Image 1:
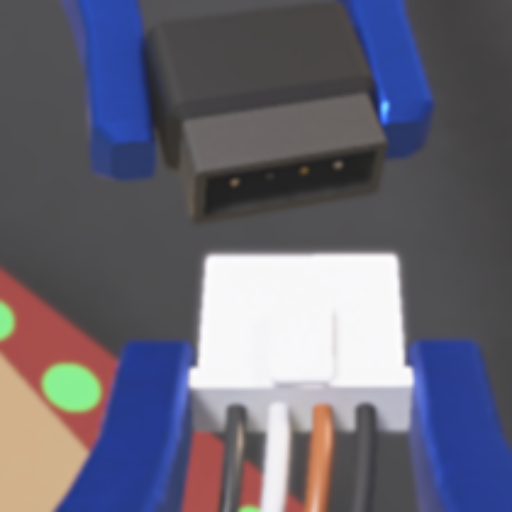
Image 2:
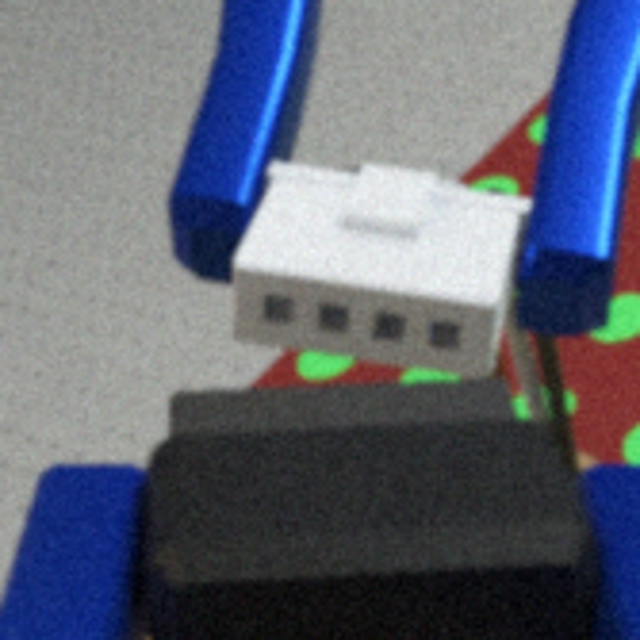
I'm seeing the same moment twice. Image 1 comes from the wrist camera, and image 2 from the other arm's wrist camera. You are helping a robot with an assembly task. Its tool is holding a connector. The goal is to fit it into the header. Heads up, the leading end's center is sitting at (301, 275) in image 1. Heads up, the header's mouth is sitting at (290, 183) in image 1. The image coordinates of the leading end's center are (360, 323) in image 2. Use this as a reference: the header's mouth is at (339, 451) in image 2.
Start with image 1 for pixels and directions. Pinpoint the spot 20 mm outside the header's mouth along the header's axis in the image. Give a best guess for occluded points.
(339, 330)

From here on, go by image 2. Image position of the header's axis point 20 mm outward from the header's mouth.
(316, 329)

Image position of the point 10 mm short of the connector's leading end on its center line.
(383, 259)

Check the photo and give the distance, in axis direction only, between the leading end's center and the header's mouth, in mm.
14.4

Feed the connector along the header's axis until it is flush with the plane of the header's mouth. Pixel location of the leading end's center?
(382, 410)

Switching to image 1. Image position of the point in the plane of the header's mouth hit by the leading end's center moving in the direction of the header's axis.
(268, 171)

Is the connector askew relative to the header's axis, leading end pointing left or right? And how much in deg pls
14° right

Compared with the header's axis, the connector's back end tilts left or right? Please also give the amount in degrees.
14° left

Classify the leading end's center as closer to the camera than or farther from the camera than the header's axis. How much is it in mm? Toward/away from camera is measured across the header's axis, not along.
3.5 mm closer

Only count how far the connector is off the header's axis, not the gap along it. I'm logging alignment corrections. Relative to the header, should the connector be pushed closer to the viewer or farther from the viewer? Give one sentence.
It should be pushed farther from the viewer.

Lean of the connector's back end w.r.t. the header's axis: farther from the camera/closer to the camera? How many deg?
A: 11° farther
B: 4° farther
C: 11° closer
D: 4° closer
C

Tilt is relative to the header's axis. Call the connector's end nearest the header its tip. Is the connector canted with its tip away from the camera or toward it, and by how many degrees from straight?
Tip away from the camera, 11°

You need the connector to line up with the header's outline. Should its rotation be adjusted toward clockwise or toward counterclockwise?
It should be adjusted toward clockwise.

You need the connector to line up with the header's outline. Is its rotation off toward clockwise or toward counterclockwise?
It's off toward counterclockwise.

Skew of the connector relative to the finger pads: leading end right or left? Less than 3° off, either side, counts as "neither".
neither

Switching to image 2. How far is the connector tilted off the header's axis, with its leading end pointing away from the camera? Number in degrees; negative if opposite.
3

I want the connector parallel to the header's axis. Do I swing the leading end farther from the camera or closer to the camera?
closer

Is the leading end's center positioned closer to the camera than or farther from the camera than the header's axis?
closer

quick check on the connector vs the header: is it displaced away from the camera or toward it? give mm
toward the camera, 2.2 mm
